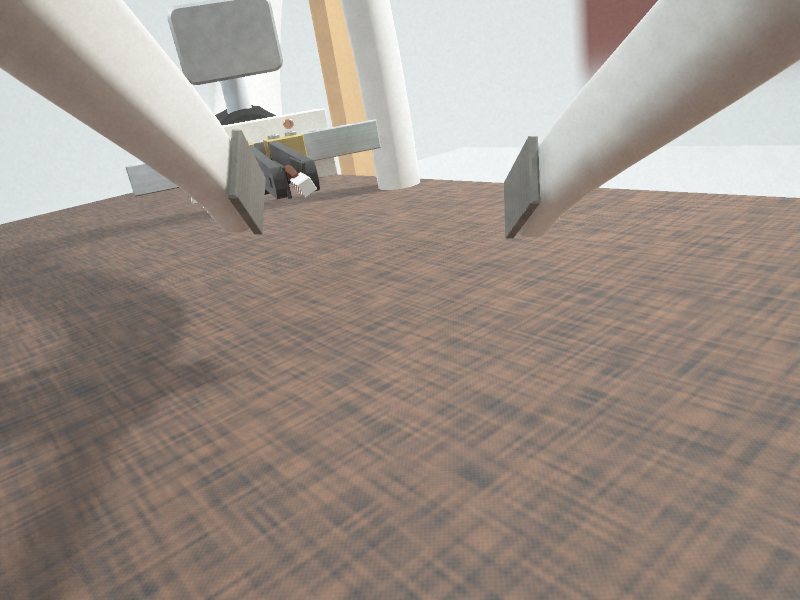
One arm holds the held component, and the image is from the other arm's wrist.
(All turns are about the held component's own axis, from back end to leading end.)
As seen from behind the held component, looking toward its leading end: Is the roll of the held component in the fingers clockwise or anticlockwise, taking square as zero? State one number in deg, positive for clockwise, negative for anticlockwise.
22
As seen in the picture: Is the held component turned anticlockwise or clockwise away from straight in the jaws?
anticlockwise
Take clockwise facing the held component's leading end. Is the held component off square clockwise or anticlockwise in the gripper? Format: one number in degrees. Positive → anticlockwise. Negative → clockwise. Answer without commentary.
22
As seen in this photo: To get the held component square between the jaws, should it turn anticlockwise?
no
